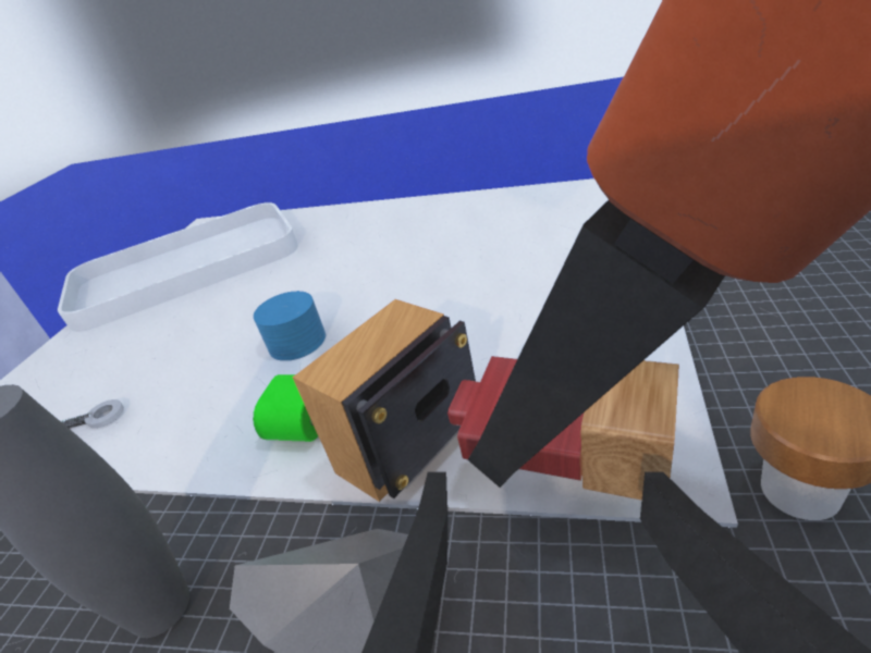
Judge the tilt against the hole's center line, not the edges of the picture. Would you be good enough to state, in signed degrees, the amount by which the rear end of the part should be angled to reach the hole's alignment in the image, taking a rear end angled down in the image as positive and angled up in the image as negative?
+14°
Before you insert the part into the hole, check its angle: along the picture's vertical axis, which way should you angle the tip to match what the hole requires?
Up
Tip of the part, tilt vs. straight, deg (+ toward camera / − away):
12°
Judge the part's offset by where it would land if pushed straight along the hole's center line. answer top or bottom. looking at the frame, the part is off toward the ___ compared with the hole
top
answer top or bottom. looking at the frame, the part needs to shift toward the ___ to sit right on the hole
bottom
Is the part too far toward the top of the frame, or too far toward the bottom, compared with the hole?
Too far toward the top
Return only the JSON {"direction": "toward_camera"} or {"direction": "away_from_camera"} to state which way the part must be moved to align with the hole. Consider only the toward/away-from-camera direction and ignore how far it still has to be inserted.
{"direction": "away_from_camera"}
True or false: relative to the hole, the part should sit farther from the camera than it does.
True
